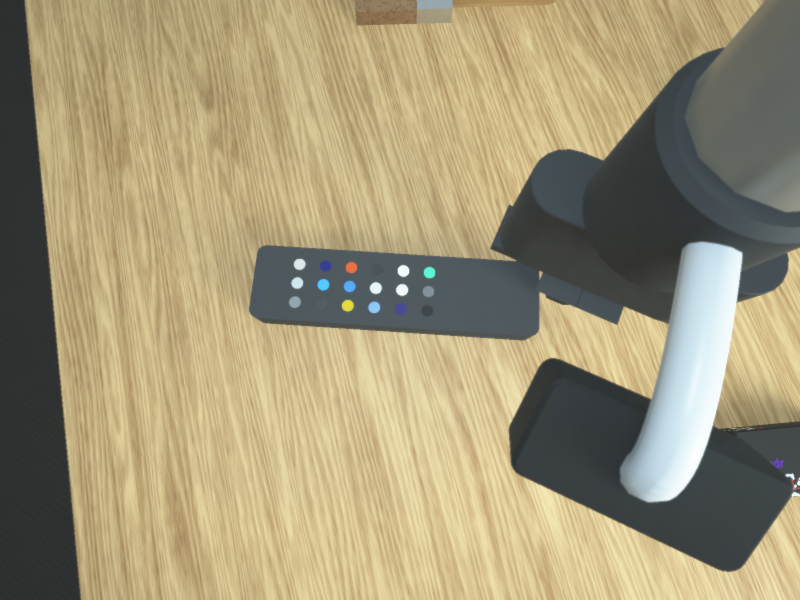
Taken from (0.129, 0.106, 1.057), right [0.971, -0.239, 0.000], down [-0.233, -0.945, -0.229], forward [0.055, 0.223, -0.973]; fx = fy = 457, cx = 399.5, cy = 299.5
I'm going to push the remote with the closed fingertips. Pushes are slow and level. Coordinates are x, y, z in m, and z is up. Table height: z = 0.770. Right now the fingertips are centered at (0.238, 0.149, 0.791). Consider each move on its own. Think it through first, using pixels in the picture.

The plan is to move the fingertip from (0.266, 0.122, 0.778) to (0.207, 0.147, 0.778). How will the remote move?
Center of mass: (395, 293)
Path: (608, 328) to (505, 312)
Looking along the push, its line passes 0.001 m left of the center of mass.
That leaves almost no lever to turn it.
Answer: It slides along with almost no turn.

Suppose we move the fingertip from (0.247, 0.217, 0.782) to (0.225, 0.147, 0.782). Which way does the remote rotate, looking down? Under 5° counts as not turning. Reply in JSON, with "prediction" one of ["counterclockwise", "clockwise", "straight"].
Center of mass: (395, 293)
Path: (533, 194) to (534, 303)
Looking along the push, its line passes 0.086 m left of the center of mass.
Pushing on the left turns it clockwise.
Answer: {"prediction": "clockwise"}

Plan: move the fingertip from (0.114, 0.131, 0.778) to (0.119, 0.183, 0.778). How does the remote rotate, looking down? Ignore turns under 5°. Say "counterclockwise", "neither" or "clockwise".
Center of mass: (395, 293)
Path: (366, 373) to (354, 289)
Looking along the push, its line passes 0.025 m left of the center of mass.
Pushing on the left turns it clockwise.
Answer: clockwise

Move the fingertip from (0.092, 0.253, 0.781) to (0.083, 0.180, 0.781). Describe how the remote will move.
Center of mass: (395, 293)
Path: (290, 198) to (298, 307)
Looking along the push, its line passes 0.061 m right of the center of mass.
Pushing on the right turns it counterclockwise.
Answer: It slides, and turns counterclockwise by about 25° (seen from above).
